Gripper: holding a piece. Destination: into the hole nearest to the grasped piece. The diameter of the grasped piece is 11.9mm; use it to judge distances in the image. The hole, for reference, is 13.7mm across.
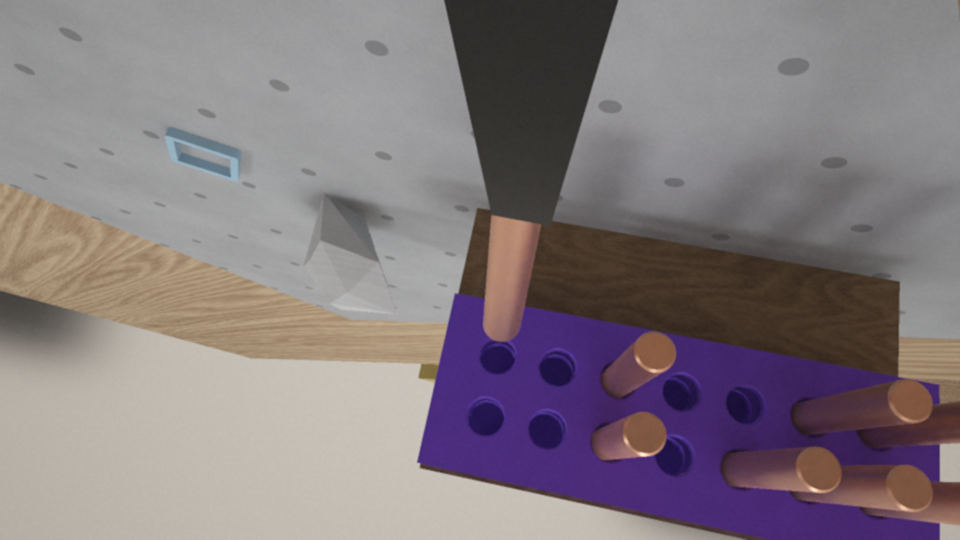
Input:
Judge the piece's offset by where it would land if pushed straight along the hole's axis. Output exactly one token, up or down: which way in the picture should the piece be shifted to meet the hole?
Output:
down
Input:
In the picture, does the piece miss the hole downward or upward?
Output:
It misses upward in the picture.
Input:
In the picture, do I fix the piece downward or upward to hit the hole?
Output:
Fix it downward in the picture.
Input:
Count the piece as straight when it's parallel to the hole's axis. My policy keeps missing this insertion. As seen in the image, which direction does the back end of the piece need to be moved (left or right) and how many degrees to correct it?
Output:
Left, 4 degrees
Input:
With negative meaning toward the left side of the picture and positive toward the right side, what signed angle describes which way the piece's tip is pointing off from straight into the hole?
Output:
-4°
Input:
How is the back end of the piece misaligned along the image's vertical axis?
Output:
Tilted up
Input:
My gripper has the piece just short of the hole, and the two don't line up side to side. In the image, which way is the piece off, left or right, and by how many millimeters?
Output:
Right, 1.8 mm
